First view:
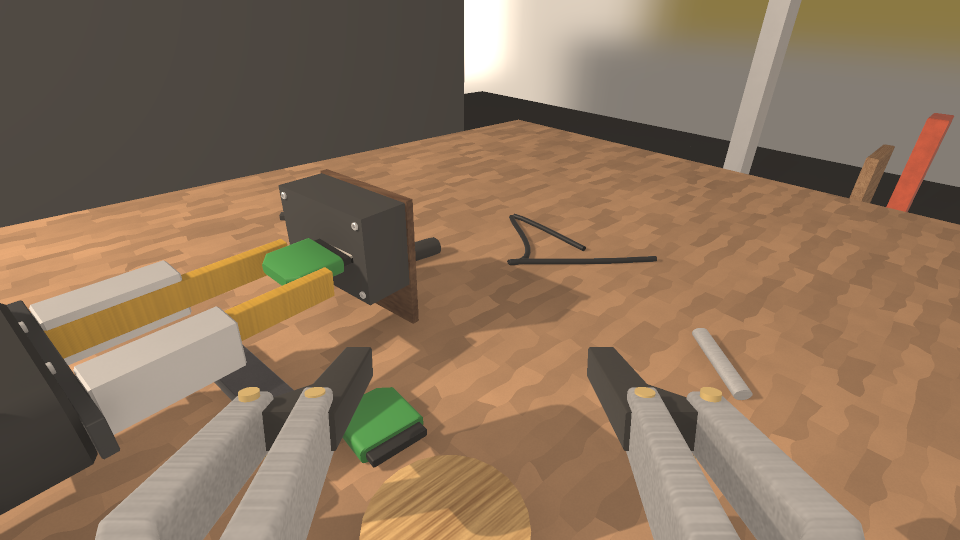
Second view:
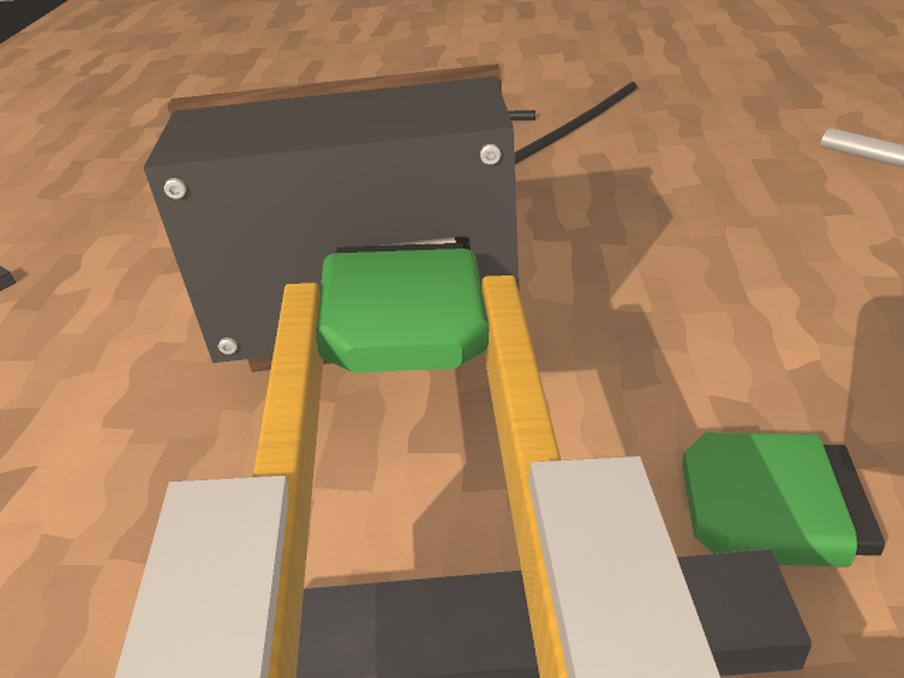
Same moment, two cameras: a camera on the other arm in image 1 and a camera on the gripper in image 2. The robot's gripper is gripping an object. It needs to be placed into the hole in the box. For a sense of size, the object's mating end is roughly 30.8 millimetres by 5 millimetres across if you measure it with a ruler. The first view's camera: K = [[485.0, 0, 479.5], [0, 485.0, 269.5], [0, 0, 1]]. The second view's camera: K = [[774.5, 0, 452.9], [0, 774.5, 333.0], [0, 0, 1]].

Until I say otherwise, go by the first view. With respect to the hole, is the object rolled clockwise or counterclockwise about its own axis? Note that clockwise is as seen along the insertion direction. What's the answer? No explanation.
clockwise
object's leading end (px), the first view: (334, 250)
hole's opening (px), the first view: (336, 251)
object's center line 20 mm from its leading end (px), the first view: (306, 262)
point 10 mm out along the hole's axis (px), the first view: (322, 257)
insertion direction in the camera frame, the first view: [0.63, -0.37, 0.68]
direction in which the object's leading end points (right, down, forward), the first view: [0.63, -0.37, 0.68]
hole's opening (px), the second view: (405, 252)
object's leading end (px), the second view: (399, 253)
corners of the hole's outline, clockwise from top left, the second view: (339, 249), (469, 235), (470, 255), (343, 269)
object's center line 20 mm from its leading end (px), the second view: (401, 300)
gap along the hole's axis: 0.1 mm
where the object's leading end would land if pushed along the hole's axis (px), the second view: (399, 252)
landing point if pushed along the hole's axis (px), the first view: (335, 250)
